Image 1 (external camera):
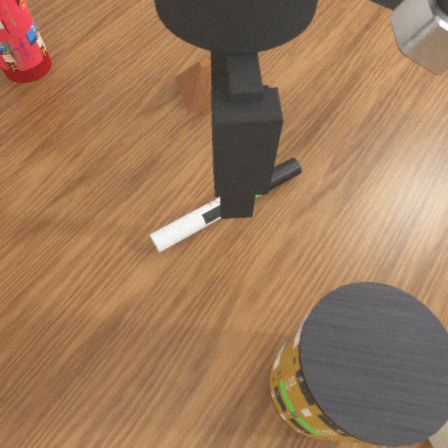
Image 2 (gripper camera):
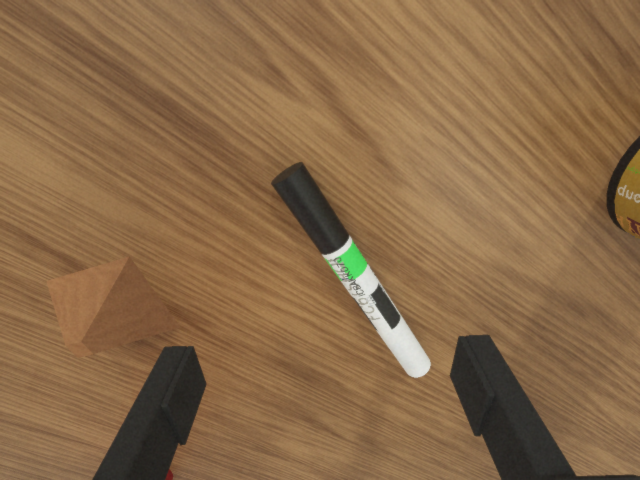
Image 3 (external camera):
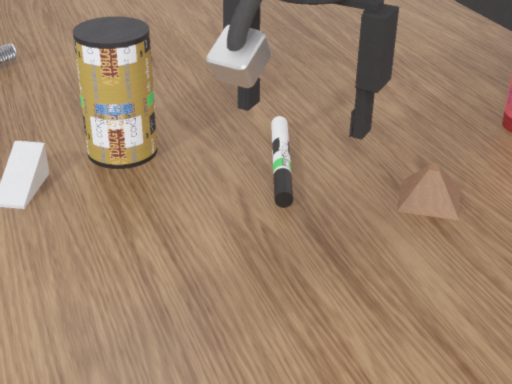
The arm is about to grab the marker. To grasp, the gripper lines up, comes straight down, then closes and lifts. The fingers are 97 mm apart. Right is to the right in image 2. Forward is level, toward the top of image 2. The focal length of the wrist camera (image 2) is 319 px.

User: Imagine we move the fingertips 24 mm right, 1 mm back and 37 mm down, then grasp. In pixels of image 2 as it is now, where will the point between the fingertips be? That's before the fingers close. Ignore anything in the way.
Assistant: (373, 299)

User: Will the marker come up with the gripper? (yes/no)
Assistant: no
